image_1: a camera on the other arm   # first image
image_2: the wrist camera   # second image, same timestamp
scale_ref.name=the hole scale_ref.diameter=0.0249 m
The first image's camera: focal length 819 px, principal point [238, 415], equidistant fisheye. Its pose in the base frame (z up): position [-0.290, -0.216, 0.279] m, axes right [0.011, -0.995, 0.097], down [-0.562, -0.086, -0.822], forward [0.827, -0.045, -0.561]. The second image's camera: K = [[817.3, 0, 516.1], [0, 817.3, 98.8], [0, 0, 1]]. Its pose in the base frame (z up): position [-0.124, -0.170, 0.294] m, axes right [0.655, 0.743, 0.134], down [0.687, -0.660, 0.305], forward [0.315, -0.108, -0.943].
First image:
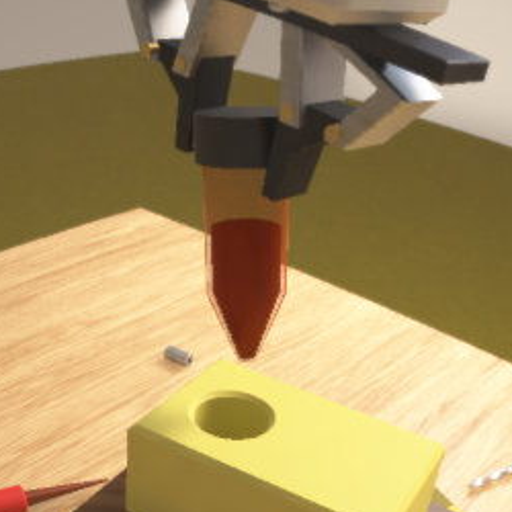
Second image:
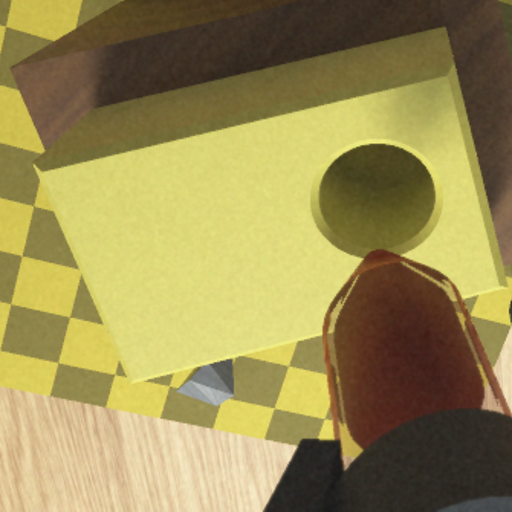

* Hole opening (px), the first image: [232, 414]
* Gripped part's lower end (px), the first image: [246, 358]
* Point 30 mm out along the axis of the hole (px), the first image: [241, 331]
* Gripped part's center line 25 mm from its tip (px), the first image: [246, 282]
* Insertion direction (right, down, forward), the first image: [-0.10, 0.82, 0.56]
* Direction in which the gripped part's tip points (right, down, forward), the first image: [0.01, 0.89, 0.47]
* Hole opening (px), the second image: [377, 200]
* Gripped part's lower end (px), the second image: [378, 263]
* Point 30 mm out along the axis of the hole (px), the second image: [372, 271]
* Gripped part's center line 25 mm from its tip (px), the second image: [398, 336]
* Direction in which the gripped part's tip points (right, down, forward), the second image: [-0.29, -0.31, 0.91]
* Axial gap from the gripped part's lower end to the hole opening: 18.8 mm
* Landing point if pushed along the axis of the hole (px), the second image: [380, 219]
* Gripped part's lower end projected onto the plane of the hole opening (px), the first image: [240, 408]
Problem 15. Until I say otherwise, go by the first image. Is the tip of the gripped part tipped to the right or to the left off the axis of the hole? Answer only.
Right
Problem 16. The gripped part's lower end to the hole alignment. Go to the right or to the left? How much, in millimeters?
2.5 mm left
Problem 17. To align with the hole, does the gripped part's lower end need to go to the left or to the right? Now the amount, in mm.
2.5 mm left
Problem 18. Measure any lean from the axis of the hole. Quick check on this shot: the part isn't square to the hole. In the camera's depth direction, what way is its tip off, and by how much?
Toward the camera, 6°
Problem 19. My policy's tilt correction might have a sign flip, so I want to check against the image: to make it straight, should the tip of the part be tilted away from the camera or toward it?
The tip should be tilted away from the camera.
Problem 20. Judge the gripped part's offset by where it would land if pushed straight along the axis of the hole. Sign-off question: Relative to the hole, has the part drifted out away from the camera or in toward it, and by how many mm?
Out away from the camera, 3.9 mm
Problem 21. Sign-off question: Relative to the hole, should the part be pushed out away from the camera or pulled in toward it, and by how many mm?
In toward the camera, 3.9 mm
